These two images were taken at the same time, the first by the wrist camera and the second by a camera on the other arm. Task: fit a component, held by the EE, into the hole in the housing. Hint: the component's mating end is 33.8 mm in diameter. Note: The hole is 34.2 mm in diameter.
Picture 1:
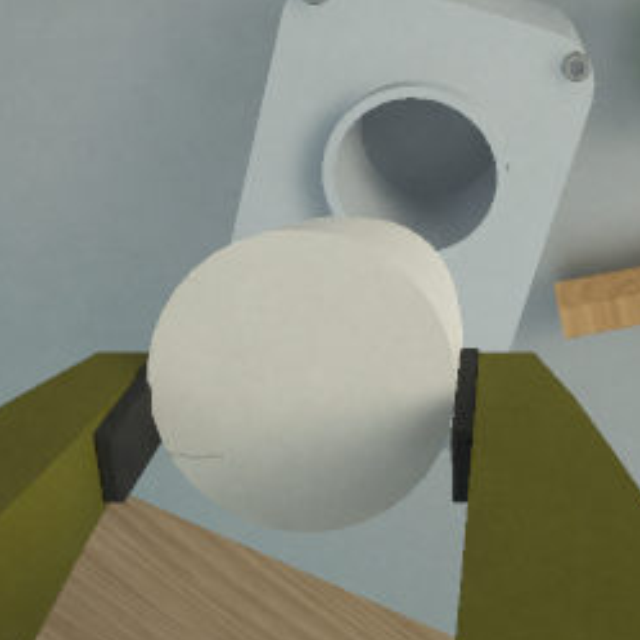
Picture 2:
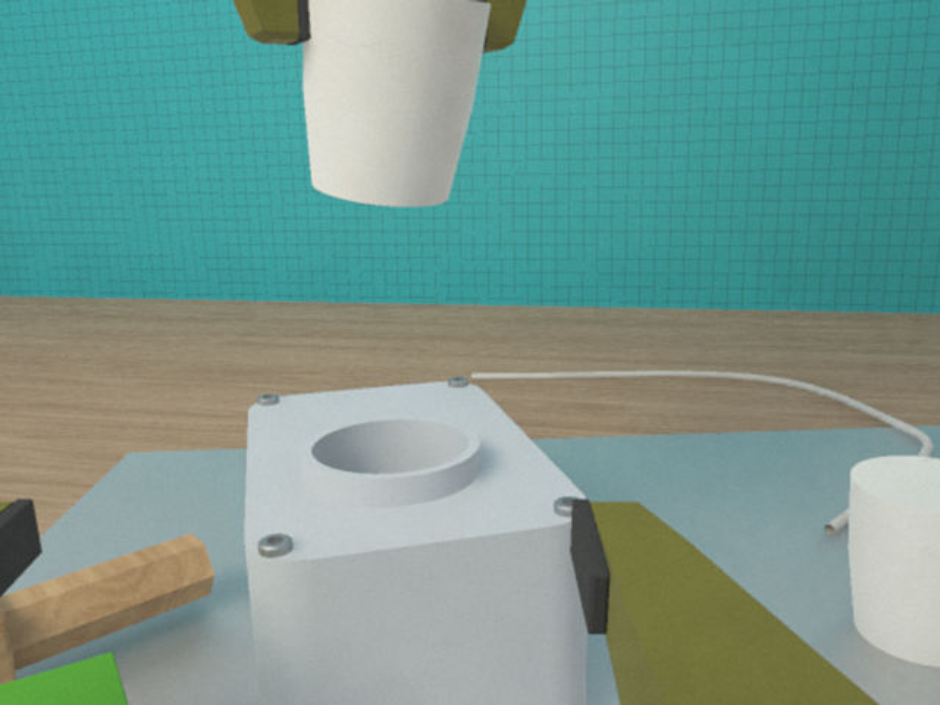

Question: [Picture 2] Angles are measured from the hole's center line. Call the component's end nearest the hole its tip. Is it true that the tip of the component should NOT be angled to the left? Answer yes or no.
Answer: yes
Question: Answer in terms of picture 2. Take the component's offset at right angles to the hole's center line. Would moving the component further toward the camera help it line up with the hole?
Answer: Yes
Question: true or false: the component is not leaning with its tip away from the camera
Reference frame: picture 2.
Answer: false
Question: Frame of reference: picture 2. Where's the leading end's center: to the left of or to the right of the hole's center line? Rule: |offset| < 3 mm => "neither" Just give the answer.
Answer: neither
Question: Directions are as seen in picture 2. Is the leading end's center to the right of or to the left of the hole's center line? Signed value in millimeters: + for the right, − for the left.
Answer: 0.6
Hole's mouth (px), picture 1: (415, 177)
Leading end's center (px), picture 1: (366, 308)
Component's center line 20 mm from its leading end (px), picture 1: (337, 341)
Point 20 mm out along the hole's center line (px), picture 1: (405, 209)
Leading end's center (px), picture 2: (381, 189)
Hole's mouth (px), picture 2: (390, 444)
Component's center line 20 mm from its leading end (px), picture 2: (389, 89)
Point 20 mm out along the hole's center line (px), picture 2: (386, 355)
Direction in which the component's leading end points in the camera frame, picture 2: [-0.13, 0.91, 0.39]
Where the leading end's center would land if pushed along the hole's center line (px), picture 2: (393, 436)
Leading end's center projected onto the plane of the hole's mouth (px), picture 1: (403, 196)
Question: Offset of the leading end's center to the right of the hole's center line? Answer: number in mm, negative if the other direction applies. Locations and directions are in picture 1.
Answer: -1.1
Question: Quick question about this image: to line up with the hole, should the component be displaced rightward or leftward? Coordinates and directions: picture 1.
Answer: It should be displaced rightward.
